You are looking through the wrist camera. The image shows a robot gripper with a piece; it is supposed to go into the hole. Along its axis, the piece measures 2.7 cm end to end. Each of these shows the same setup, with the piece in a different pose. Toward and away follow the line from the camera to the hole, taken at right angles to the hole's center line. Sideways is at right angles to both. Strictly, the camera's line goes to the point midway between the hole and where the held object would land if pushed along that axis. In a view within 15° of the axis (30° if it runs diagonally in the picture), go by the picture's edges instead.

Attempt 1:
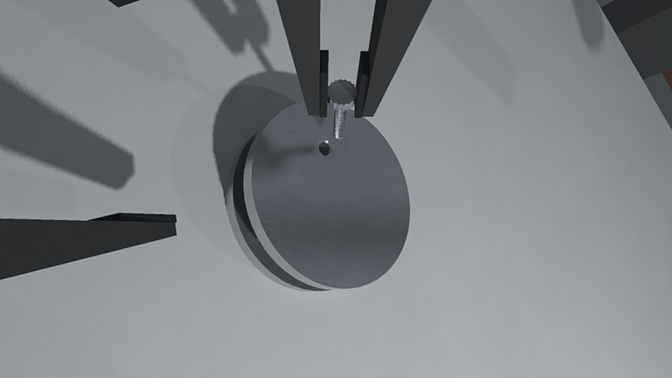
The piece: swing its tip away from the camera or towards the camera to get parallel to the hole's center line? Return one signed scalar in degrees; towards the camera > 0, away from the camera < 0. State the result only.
25
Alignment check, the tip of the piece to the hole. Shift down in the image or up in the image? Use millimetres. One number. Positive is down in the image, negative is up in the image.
1.7
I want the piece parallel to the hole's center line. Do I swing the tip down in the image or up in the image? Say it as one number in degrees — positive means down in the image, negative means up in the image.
-23
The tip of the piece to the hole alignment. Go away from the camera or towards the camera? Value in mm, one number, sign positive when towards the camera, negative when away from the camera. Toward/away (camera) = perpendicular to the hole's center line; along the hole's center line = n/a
1.7

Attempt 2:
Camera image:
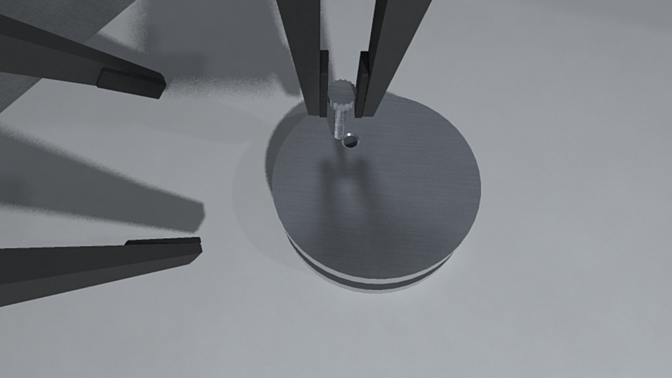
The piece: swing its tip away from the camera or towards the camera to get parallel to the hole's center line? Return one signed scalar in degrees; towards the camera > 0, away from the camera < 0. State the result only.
5
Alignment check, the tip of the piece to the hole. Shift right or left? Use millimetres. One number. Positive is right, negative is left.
4.6
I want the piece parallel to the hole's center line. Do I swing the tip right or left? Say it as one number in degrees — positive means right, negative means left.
4
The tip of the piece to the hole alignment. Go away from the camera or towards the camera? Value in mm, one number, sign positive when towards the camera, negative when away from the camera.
1.6

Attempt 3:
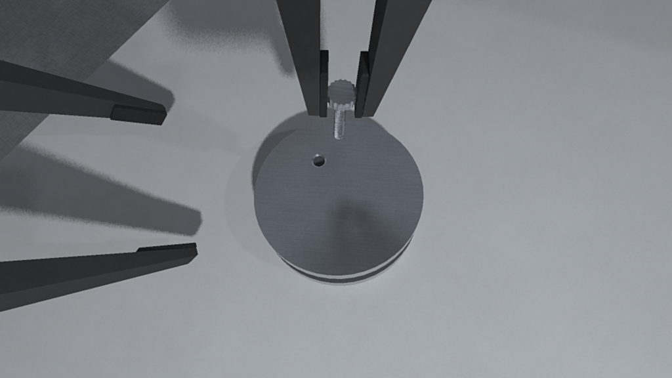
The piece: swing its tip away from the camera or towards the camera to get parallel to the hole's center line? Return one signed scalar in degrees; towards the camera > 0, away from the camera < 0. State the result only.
3
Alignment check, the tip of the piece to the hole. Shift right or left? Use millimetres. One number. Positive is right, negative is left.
-9.6
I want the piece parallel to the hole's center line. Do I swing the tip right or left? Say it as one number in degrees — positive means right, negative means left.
5
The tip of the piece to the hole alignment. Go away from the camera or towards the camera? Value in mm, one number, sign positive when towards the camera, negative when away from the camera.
-7.7

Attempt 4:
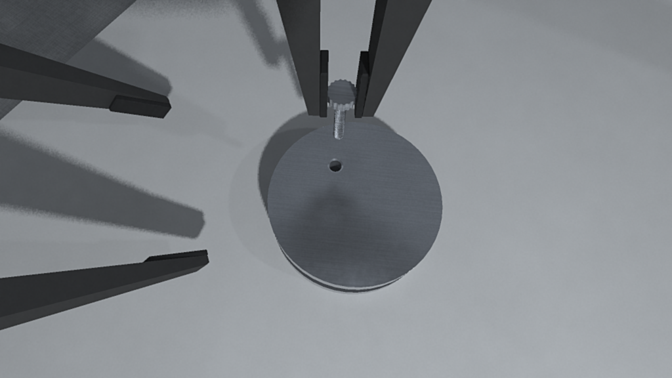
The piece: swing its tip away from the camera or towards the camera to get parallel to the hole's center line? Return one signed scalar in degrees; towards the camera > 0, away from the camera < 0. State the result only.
0
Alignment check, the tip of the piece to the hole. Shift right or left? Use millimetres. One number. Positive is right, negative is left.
0.0
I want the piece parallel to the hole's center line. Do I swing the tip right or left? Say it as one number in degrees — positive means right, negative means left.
0
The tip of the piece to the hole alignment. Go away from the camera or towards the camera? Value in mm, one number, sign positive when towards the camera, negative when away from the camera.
0.0

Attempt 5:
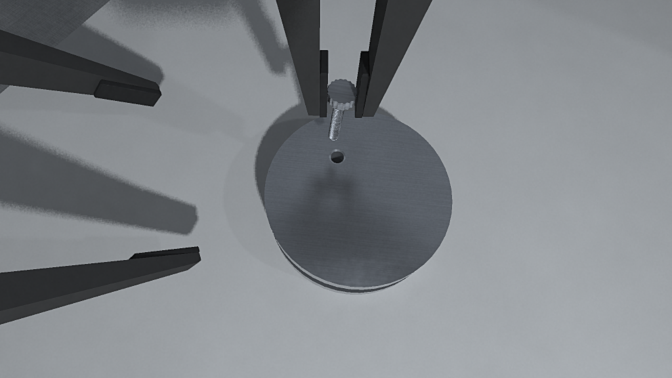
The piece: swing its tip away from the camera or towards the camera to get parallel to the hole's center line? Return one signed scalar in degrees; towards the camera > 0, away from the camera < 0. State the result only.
-2
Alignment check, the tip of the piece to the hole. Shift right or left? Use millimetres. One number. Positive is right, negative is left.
2.3
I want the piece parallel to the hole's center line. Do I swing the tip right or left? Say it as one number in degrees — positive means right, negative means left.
4
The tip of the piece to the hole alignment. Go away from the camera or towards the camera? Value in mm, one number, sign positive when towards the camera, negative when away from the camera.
0.7

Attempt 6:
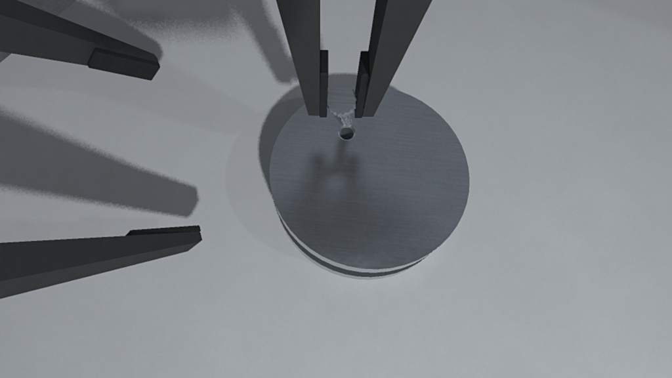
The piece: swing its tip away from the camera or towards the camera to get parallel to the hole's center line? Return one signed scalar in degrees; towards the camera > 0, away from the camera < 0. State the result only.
16
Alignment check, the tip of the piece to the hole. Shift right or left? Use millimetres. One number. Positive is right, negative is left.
0.3
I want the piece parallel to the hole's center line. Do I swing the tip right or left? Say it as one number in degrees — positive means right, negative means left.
-6
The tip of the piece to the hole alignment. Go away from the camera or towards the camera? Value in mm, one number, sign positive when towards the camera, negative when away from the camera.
1.9

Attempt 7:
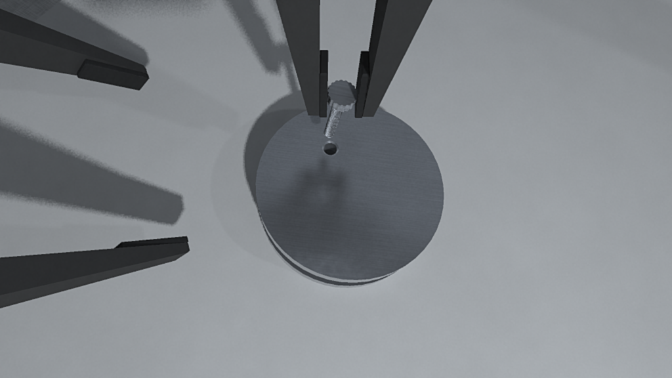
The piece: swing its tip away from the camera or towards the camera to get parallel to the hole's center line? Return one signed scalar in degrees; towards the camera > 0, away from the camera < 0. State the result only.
0
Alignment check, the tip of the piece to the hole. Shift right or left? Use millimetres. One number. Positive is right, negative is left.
1.8
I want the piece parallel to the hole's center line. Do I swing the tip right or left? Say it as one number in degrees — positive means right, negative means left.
4
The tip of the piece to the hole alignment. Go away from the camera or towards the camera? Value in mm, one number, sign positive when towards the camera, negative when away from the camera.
-0.5
